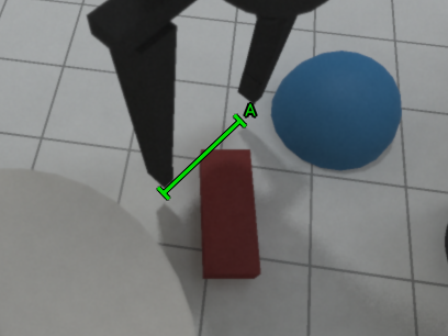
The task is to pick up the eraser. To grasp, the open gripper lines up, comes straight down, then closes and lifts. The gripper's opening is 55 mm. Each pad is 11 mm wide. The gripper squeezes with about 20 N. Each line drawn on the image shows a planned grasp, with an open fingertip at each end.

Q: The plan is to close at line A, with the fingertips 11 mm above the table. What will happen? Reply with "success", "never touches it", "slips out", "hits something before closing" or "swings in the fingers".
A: slips out
